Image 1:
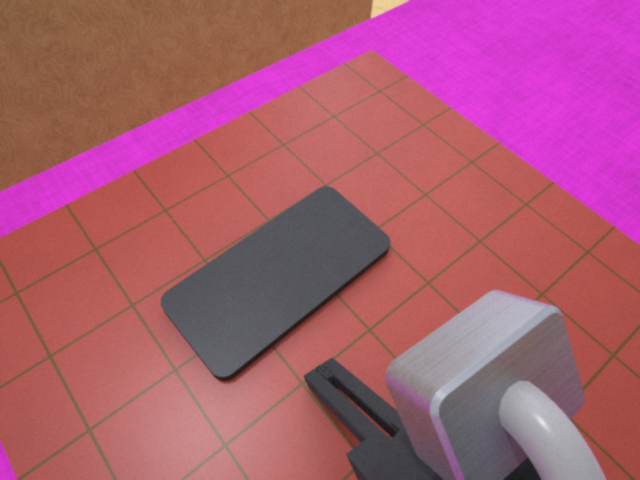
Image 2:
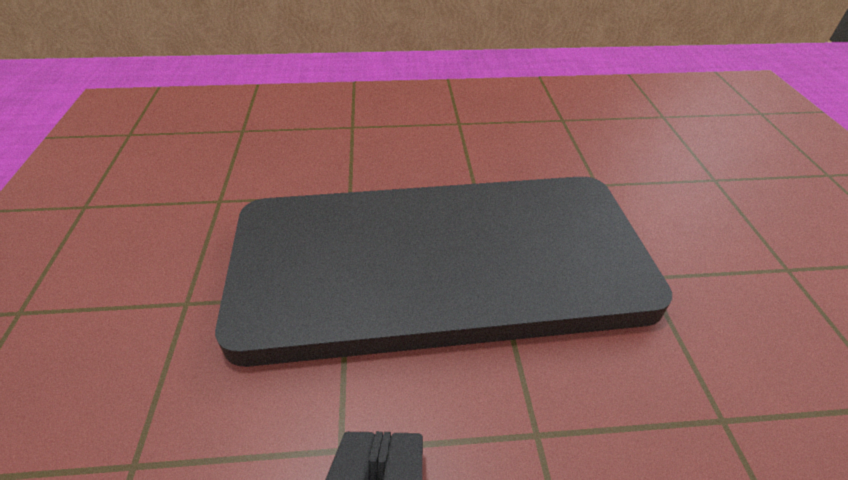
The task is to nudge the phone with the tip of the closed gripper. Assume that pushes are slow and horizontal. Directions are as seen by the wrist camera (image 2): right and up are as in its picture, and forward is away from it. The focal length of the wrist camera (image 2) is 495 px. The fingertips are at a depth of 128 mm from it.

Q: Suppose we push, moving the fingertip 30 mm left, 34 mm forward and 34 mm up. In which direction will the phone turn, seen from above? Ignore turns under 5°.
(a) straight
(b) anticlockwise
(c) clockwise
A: c
